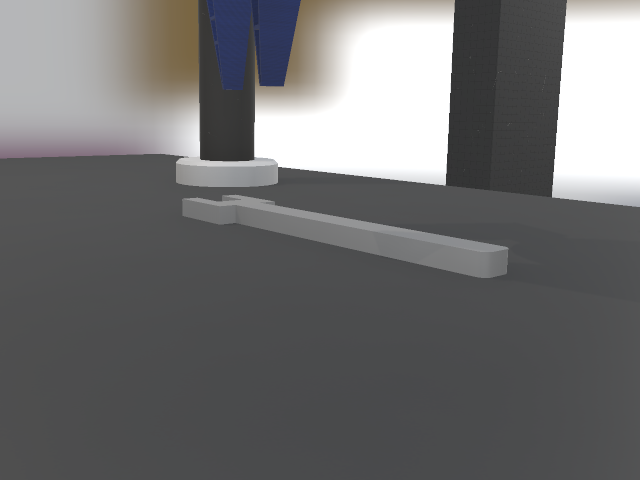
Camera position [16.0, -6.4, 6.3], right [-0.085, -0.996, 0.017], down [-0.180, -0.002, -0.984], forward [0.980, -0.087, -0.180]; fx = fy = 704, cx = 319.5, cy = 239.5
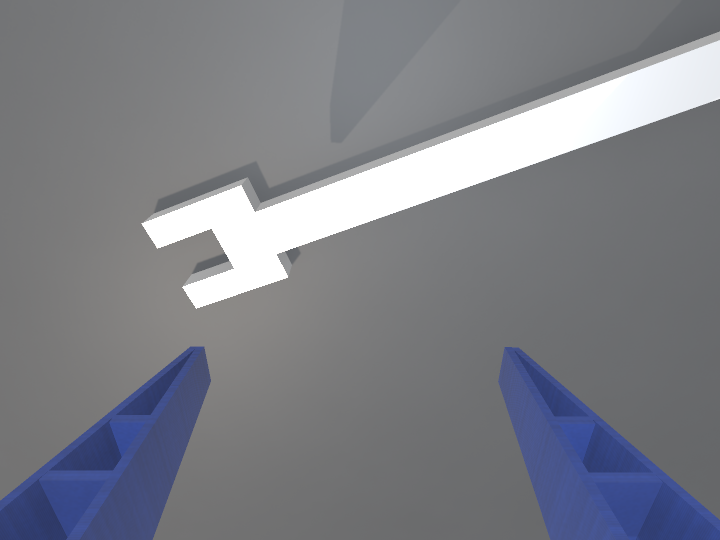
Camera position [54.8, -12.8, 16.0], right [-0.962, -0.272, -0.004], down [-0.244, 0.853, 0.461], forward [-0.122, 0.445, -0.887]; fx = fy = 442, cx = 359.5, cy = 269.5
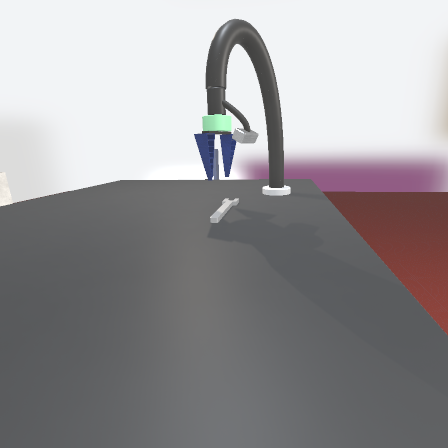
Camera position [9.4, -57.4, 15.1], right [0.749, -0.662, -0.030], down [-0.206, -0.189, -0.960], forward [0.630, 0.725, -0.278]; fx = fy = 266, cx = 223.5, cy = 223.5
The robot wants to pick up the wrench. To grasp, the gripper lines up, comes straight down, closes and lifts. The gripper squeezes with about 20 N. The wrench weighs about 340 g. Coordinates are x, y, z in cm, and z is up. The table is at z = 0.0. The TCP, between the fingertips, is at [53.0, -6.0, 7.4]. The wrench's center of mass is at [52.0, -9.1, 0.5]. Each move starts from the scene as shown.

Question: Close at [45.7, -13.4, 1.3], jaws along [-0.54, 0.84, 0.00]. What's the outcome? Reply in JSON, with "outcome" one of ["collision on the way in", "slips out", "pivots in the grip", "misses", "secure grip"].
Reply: {"outcome": "misses"}

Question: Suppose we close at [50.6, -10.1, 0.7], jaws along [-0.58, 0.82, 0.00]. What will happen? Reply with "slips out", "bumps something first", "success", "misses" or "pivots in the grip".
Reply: success

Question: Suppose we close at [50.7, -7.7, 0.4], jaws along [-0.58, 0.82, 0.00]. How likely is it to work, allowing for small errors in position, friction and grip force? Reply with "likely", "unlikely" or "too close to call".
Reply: likely

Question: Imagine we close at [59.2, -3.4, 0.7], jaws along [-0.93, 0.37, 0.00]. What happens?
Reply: It swings in the fingers, since they grip too far from its center of mass.

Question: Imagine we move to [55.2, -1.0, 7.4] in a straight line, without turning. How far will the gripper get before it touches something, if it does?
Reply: All the way

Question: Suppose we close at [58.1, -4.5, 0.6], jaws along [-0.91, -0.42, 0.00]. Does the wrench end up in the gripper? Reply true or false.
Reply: false
